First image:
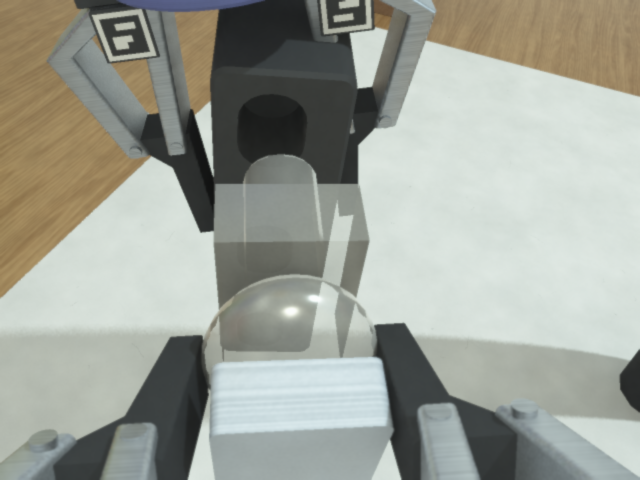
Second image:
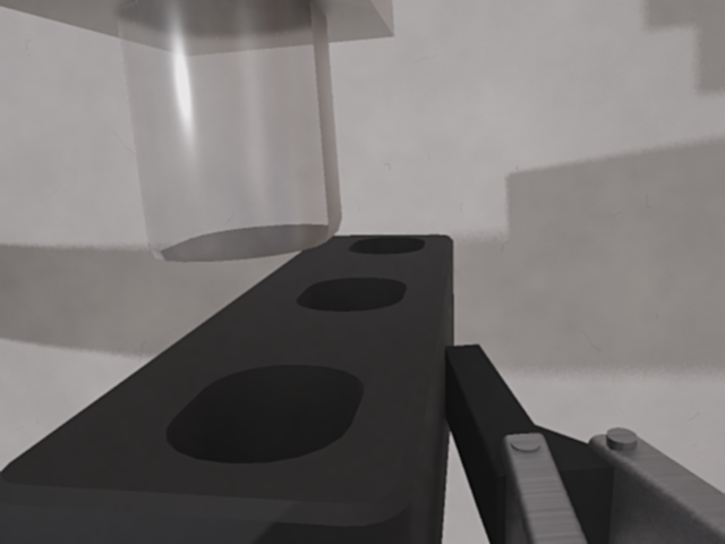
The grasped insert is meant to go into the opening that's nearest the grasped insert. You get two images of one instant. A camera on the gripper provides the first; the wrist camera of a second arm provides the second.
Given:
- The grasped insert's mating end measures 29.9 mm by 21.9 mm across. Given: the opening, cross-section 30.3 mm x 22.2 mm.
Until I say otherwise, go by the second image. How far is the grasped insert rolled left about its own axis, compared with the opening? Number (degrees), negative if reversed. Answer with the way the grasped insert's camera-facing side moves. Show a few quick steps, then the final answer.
Across its tip, its midline runs from (176, 244) to (332, 236)
Matched to the opening, that would run from (177, 243) to (331, 236)
So it's rolled about 1° right
Answer: -1

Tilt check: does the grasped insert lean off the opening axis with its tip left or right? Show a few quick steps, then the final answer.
Tip at (253, 240)
20 mm back along its center line: (236, 79)
If it were straight, that would be at (242, 78)
The difference has a component of 6.3 px left
At about 8.28 px/mm, that's 6.3 / 8.28 = 0.8 mm
Its tail end leans asin(0.8 / 20) = 2° that way, so its tip points right
Answer: Right

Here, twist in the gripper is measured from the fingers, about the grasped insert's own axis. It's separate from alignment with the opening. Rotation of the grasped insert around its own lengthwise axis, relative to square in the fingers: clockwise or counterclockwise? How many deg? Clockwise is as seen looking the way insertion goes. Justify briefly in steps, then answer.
Across its tip, its midline runs from (176, 244) to (332, 236)
Square in the fingers, that would run from (174, 245) to (333, 235)
So it's rolled about 5° clockwise
Answer: 5° clockwise

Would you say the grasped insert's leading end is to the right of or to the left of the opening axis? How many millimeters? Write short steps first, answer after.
Tip at (253, 240), opening at (271, 405)
Gap along the axis ≈ 20.5 mm
Pushed straight in, it lands at (263, 390)
Its miss has a component of 7.8 px left
Scale that way ≈ 7.73 px/mm
Offset = 7.8 / 7.73 = 1.0 mm
Answer: 1.0 mm left

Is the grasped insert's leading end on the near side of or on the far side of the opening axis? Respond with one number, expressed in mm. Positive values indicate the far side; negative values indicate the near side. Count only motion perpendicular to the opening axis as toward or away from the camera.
5.6

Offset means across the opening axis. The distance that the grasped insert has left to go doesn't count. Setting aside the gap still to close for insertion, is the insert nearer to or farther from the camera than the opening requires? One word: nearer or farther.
farther

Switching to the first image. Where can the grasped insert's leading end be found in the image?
(279, 189)

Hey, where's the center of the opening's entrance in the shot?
(271, 133)

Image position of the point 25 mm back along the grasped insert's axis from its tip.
(283, 252)

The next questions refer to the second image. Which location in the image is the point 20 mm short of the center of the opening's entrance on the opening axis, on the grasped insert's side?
(261, 250)

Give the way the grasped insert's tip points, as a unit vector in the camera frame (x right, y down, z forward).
[0.07, 0.98, 0.20]

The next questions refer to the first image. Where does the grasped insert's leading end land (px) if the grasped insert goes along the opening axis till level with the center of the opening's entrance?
(279, 145)
